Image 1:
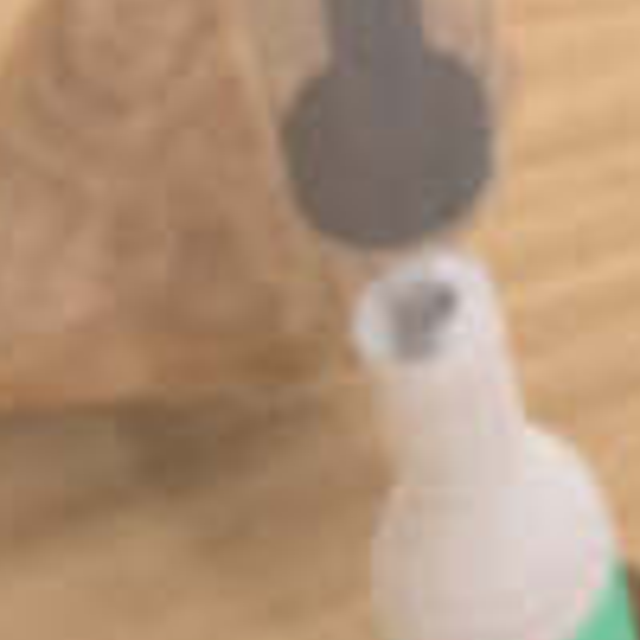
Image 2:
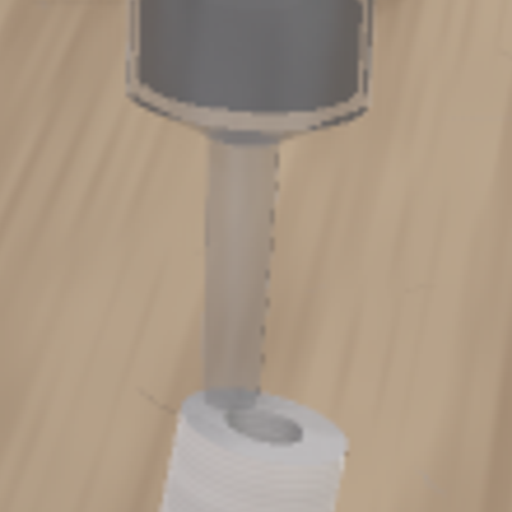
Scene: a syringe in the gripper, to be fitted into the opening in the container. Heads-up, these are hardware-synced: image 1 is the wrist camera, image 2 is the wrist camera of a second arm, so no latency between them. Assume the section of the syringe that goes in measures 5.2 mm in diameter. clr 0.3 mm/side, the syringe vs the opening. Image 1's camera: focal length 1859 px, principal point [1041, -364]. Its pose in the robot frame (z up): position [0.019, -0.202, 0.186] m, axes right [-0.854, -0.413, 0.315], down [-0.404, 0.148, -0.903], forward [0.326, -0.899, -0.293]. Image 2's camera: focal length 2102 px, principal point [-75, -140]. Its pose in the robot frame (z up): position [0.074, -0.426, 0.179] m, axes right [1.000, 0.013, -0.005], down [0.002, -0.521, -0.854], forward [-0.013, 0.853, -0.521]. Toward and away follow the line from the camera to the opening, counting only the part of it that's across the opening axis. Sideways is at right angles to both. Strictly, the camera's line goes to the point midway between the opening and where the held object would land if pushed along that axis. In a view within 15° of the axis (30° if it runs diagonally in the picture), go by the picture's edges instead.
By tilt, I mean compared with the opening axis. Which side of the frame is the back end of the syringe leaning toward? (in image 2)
Left
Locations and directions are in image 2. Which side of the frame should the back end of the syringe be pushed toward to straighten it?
Right
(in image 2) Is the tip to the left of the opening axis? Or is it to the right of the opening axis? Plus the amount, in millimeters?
left, 2.7 mm
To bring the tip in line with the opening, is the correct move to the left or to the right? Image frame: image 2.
right
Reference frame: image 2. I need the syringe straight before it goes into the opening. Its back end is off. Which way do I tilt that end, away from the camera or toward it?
Away from the camera.
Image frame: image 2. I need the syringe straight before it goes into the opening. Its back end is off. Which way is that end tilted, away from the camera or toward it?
Toward the camera.
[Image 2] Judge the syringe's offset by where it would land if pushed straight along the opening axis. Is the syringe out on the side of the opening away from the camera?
Yes
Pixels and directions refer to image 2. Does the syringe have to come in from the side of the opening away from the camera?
Yes
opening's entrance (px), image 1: [423, 306]
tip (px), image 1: [414, 338]
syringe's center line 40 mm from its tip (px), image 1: [376, 30]
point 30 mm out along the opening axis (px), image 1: [356, 65]
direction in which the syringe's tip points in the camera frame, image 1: [-0.13, 0.80, 0.59]
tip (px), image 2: [230, 398]
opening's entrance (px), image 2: [263, 425]
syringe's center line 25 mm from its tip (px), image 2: [247, 63]
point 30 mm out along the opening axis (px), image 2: [346, 19]
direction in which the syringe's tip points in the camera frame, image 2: [-0.02, 0.98, 0.18]
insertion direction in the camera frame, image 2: [-0.16, 0.97, 0.17]
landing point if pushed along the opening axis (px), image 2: [229, 403]
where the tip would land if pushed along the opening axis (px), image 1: [415, 341]
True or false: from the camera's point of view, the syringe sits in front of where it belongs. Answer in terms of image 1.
True
